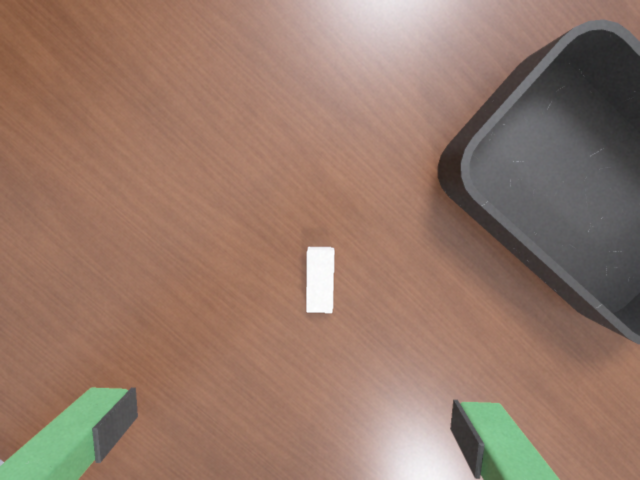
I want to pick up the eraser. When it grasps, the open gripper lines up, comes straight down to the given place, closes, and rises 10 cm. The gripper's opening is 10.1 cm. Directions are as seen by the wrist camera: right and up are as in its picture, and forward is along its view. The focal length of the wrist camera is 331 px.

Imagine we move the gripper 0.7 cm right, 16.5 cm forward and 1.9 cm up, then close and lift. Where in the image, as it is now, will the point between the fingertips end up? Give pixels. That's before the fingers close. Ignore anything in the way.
[317, 282]

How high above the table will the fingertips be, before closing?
1.4 cm

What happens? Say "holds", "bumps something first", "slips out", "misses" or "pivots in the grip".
misses
